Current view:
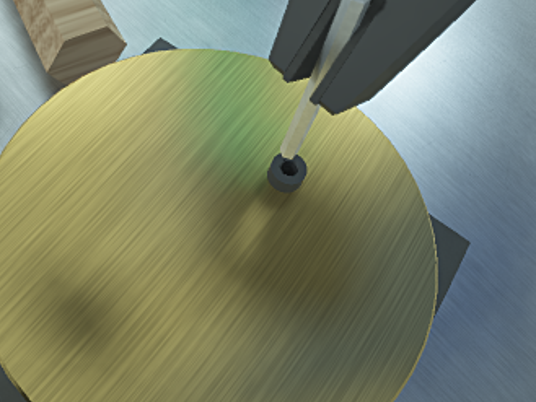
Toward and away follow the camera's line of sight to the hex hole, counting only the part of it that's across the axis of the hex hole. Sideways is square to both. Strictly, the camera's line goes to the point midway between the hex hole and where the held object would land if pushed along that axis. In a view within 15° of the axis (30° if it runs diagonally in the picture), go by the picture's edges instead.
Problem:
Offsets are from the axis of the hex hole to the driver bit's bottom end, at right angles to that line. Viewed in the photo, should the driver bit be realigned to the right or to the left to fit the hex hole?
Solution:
Right

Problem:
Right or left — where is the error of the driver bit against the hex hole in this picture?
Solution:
Left

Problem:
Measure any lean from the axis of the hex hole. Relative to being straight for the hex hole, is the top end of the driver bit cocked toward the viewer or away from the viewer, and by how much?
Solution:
Toward the viewer, 6°

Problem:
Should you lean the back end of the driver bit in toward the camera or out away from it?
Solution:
away

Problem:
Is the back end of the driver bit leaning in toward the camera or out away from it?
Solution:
toward

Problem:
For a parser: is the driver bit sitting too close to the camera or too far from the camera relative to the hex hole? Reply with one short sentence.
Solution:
It is too close to the camera.
